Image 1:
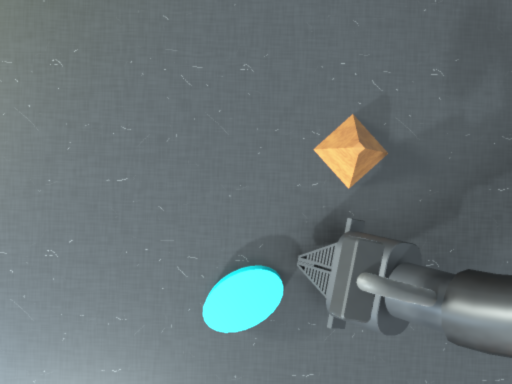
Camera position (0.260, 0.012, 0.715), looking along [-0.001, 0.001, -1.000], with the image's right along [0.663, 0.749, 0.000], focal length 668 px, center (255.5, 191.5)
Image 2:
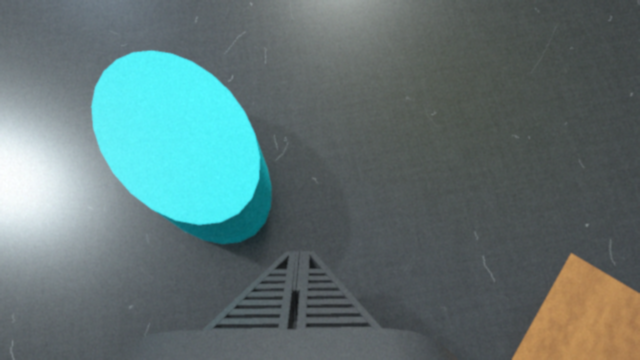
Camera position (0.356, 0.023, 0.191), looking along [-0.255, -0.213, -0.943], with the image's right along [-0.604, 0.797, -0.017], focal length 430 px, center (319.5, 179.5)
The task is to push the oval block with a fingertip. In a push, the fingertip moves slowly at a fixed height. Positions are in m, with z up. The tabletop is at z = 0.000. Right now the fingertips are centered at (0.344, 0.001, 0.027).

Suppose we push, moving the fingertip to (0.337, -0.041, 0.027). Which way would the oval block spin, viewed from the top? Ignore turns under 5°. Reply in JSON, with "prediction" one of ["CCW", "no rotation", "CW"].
{"prediction": "no rotation"}

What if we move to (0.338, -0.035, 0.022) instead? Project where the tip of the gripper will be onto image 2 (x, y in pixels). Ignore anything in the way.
(240, 203)

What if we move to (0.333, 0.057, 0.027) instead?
(441, 338)

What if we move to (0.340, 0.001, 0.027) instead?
(305, 259)

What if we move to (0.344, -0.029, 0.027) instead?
(239, 219)

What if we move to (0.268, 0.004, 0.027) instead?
(417, 126)
